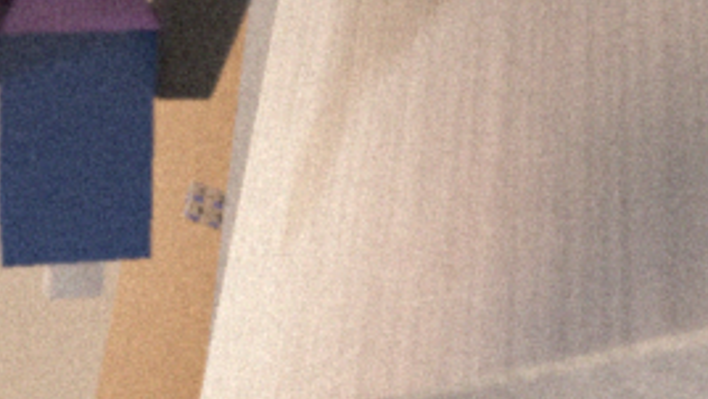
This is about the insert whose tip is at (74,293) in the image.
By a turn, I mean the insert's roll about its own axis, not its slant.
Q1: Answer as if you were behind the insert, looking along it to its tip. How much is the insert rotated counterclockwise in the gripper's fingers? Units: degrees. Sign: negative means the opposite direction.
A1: 7.7
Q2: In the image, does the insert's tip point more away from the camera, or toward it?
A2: away
